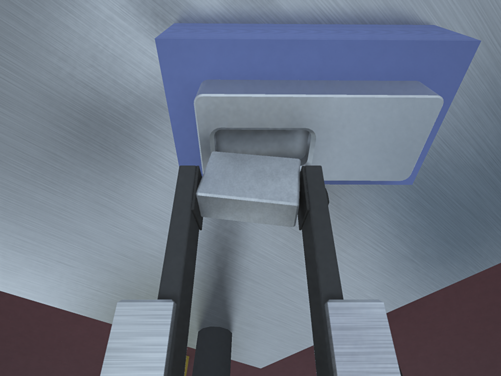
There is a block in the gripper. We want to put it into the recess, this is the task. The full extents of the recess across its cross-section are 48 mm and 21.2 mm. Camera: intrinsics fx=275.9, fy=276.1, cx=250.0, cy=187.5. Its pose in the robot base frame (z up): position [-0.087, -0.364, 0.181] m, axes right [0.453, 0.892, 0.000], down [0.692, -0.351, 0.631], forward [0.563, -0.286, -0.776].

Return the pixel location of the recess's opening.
(262, 150)
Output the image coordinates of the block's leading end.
(255, 166)
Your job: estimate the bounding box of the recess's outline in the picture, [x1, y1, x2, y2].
[212, 131, 313, 168]
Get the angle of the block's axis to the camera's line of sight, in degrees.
42
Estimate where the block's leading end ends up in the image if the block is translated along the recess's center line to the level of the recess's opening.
(255, 158)
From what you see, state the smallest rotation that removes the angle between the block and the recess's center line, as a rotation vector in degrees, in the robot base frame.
[-11, -2, 0]
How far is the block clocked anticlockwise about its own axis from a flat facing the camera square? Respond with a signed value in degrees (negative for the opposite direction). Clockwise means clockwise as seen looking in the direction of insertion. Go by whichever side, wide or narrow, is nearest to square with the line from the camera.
8
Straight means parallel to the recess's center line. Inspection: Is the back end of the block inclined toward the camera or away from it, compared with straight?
The back end is inclined 6° away from the camera.
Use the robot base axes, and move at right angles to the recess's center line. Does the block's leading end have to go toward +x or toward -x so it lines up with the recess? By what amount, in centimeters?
0.26 cm -x
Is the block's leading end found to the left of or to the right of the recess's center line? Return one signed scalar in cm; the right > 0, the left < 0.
-0.38
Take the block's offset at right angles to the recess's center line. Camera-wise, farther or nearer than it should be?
Farther
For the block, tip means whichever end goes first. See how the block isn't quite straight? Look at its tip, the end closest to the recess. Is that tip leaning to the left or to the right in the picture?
Right
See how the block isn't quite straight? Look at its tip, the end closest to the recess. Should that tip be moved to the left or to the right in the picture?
Left
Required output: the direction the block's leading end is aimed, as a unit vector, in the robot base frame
[-0.04, 0.19, -0.98]
